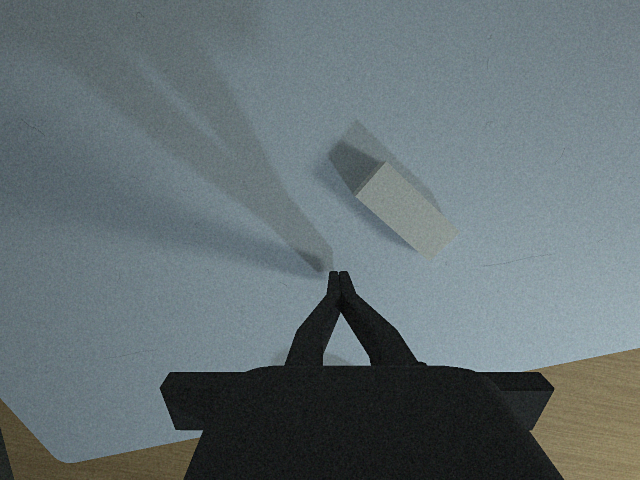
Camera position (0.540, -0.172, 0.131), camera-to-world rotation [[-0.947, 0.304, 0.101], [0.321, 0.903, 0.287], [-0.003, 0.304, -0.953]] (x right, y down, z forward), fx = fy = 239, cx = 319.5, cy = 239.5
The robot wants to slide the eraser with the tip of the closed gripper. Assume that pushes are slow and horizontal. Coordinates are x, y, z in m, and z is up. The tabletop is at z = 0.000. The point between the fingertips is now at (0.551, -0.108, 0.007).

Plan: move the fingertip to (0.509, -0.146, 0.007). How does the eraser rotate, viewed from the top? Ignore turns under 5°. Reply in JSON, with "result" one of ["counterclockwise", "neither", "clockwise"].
{"result": "clockwise"}

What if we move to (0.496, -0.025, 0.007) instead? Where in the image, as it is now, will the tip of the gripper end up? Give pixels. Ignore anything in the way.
(456, 365)

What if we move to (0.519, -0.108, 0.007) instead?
(392, 265)

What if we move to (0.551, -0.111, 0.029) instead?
(340, 298)
